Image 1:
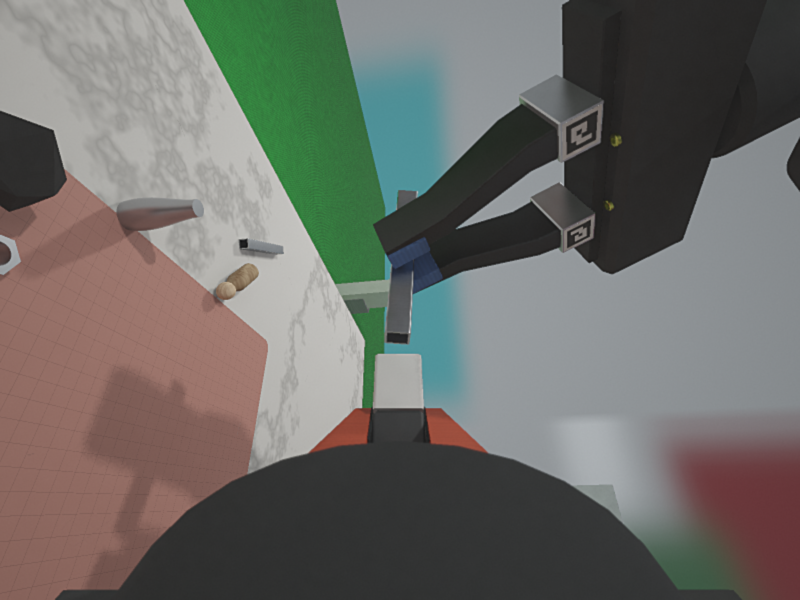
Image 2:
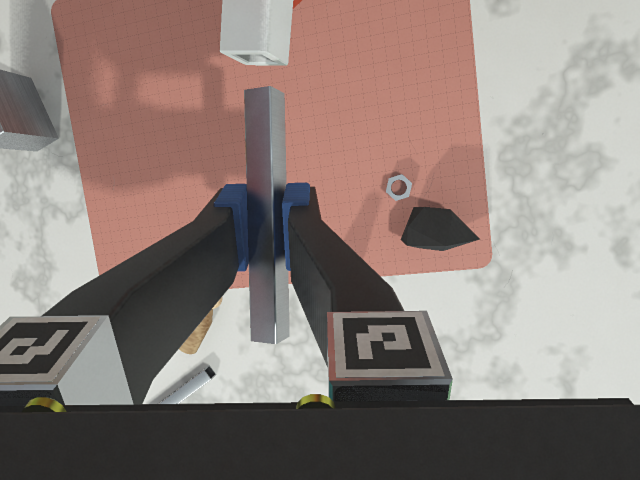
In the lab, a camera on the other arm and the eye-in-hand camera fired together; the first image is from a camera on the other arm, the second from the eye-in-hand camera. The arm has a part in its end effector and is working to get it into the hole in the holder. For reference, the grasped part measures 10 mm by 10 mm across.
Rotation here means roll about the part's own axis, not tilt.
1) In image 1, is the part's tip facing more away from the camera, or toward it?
Toward
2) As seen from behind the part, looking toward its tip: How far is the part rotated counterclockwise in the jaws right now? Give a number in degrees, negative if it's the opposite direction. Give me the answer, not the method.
23
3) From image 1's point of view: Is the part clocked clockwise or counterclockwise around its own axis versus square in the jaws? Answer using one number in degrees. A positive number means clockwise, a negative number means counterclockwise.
23
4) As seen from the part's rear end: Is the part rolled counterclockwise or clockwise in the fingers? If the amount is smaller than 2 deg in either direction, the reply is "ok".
Counterclockwise
